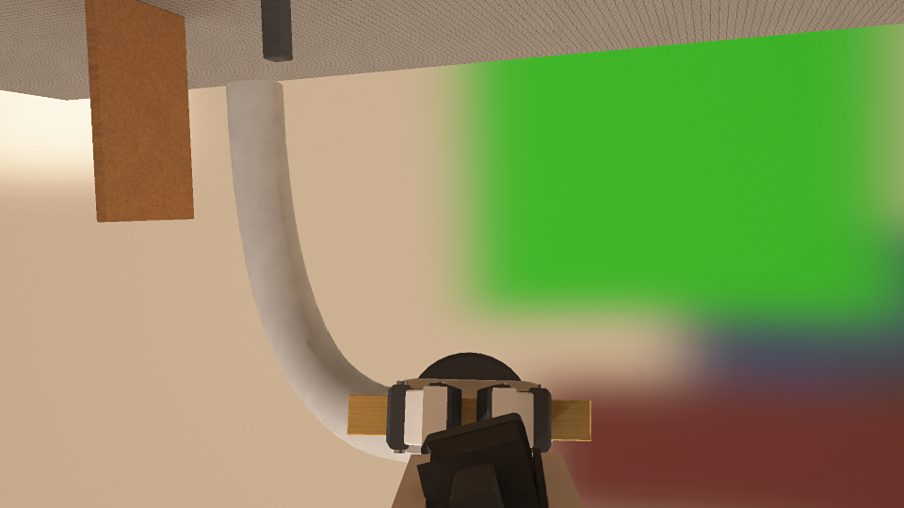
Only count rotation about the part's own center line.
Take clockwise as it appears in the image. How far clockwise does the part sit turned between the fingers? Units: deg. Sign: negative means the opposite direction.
-13

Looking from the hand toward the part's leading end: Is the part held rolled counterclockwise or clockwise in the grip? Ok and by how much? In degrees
counterclockwise, 13°
